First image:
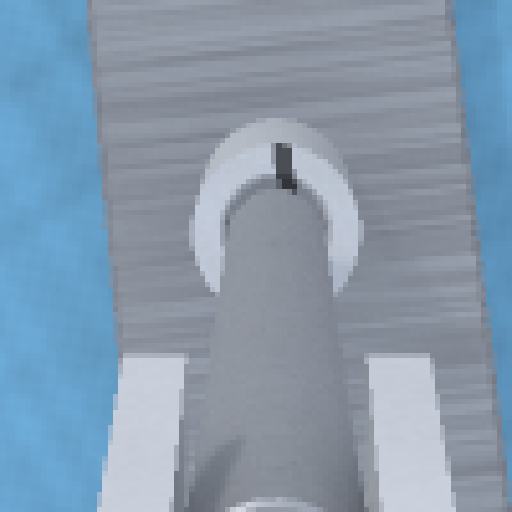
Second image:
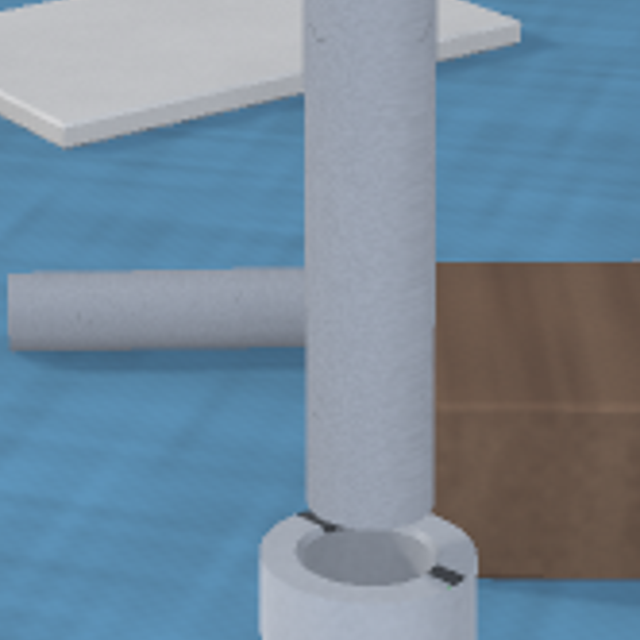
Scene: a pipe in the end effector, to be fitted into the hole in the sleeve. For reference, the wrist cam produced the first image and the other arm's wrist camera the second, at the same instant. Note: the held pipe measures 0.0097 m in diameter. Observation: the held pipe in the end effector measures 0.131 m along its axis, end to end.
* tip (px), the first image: (276, 240)
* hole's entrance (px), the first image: (276, 232)
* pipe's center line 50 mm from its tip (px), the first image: (276, 325)
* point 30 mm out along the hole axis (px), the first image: (276, 276)
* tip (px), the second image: (370, 501)
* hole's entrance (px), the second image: (367, 551)
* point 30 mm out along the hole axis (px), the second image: (367, 194)
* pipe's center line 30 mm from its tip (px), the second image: (369, 138)
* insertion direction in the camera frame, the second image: [0.06, 0.94, 0.33]
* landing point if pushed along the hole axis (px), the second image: (370, 553)
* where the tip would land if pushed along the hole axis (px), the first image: (276, 234)
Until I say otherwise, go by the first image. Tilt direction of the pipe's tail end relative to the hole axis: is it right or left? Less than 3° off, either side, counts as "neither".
neither
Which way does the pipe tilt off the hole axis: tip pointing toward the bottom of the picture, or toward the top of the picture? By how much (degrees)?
down, 0.1°
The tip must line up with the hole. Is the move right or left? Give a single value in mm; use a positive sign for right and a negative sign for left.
0.0
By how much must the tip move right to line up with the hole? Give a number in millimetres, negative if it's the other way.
0.0
